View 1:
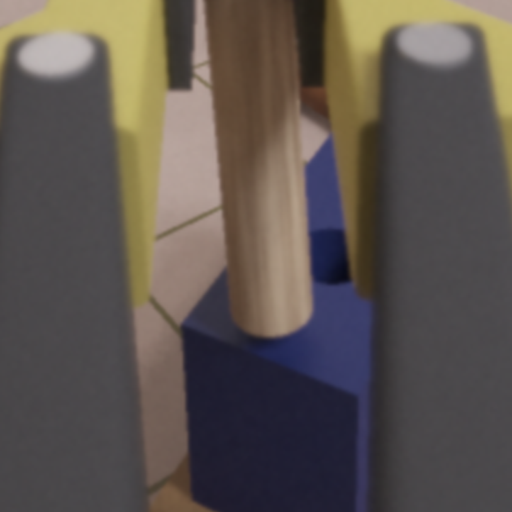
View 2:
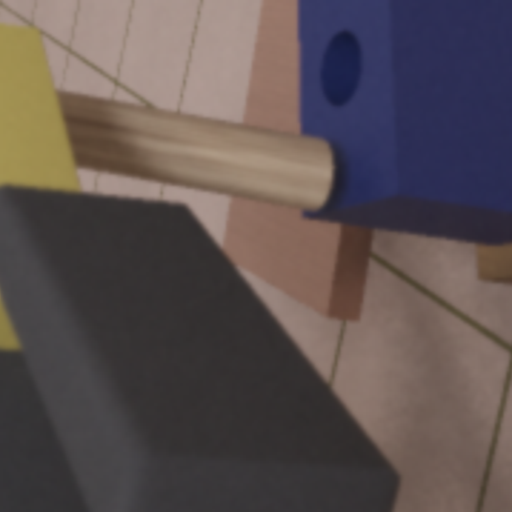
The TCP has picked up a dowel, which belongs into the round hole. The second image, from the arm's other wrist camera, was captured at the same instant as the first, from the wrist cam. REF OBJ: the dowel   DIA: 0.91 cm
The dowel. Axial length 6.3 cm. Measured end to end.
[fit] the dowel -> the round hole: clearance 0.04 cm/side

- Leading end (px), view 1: (271, 307)
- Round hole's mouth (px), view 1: (331, 255)
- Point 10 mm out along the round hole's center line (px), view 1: (332, 189)
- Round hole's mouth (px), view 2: (340, 68)
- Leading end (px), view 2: (315, 174)
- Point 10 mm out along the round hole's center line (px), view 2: (269, 56)
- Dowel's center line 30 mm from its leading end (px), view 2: (85, 131)
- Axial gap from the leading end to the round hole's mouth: 3.4 mm
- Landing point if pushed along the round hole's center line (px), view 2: (340, 178)
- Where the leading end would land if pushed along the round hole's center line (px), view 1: (271, 330)

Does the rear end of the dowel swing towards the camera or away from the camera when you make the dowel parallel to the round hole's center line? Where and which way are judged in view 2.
Towards

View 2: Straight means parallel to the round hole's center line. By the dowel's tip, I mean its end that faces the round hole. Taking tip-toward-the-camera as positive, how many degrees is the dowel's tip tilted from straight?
5.3 degrees

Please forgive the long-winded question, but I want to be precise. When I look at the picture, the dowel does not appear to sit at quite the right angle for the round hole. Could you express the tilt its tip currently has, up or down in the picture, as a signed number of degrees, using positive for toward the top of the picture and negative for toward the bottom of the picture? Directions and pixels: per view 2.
-1.5°

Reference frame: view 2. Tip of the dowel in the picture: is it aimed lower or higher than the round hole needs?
lower

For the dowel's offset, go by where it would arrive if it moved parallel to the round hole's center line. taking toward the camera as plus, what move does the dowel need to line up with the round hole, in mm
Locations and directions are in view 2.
-3.0 mm

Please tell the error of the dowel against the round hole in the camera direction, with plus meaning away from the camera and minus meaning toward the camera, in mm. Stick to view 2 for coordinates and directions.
-3.0 mm

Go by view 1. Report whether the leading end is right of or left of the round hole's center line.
Left
